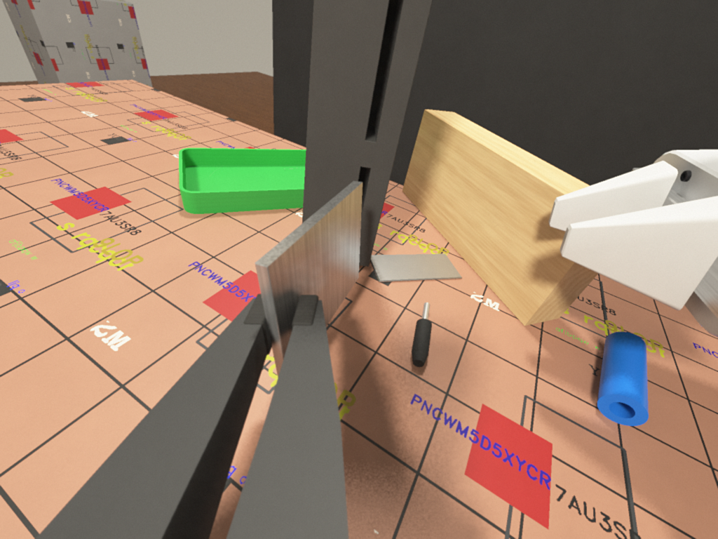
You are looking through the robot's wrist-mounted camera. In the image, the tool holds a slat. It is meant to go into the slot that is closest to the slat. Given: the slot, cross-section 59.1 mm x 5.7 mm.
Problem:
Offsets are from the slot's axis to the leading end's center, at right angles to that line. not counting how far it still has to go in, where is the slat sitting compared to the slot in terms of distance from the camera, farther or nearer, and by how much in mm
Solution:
nearer, 1.8 mm
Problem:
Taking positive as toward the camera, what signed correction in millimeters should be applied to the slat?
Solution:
-1.8 mm
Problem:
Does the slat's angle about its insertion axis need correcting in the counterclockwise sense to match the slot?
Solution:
No.
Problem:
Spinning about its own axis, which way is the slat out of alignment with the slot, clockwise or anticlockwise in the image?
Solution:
It's out anticlockwise.
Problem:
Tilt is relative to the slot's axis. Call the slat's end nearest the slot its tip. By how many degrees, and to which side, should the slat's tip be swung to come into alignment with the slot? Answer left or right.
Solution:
21 degrees, left
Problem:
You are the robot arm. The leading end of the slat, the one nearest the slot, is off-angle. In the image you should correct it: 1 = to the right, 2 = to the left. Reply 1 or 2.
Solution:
2
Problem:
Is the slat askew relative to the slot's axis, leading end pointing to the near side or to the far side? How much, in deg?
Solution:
4° to the far side
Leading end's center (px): (356,234)
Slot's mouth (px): (357,214)
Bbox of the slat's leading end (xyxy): [351, 180, 362, 277]
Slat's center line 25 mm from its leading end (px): (336,257)
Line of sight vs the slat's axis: 36°
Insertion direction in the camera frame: [0.02, -0.64, 0.77]
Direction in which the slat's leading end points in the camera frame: [0.37, -0.54, 0.76]
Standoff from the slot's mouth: 23.6 mm
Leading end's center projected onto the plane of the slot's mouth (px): (357,212)
